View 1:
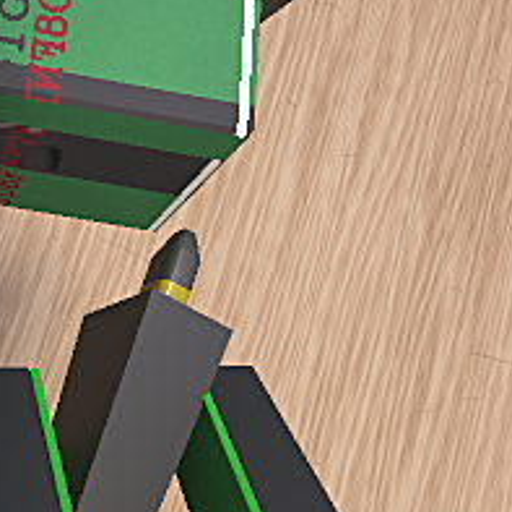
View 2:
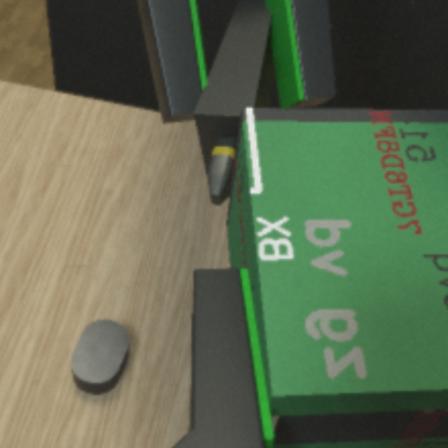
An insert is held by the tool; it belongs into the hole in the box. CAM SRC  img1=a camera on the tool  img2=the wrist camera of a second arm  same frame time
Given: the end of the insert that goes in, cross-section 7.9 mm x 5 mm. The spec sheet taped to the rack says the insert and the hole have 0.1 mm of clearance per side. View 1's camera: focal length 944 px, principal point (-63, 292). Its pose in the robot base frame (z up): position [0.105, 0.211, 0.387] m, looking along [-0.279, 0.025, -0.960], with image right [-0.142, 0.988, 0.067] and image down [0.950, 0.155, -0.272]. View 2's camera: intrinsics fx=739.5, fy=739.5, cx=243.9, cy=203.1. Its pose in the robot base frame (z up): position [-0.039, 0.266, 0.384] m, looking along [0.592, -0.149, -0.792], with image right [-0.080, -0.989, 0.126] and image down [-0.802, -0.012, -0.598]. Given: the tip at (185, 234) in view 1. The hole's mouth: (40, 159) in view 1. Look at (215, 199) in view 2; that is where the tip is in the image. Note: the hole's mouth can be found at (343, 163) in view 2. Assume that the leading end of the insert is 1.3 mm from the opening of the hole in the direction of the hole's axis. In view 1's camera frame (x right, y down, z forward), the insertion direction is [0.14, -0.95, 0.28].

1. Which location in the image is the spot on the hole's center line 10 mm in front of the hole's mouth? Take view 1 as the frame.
(31, 231)

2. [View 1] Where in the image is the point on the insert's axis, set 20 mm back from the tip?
(141, 358)

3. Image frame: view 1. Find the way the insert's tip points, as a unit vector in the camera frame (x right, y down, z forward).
[0.38, -0.88, 0.29]

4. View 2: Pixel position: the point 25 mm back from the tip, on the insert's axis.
(236, 115)

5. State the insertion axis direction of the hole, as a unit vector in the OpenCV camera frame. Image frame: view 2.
[0.08, 0.80, -0.59]

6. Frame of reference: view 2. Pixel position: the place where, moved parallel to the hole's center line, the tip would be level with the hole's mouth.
(216, 205)

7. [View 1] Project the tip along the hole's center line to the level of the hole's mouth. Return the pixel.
(185, 225)

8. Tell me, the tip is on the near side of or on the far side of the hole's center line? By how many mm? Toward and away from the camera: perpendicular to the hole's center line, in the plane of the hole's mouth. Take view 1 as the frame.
18.9 mm to the far side

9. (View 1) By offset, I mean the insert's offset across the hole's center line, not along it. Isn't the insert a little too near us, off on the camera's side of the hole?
No

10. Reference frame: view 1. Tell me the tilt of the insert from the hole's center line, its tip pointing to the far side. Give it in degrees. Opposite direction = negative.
3.8

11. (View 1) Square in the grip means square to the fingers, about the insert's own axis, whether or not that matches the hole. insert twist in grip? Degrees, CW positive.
+11.5°

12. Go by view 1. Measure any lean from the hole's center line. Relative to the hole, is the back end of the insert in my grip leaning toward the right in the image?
No

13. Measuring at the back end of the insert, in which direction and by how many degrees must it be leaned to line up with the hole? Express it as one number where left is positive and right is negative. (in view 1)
-13.8°

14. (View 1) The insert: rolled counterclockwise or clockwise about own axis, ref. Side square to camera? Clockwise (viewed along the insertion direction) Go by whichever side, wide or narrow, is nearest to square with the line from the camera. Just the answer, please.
Clockwise

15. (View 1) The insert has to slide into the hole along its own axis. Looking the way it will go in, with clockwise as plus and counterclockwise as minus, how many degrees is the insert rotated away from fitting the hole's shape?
+11.4°

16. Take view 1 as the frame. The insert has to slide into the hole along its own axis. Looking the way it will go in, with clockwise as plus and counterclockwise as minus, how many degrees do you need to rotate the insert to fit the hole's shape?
-11.4°

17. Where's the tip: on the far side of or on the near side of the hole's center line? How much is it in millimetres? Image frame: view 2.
7.9 mm to the far side

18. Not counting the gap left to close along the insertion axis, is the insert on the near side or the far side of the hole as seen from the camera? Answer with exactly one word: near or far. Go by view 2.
far
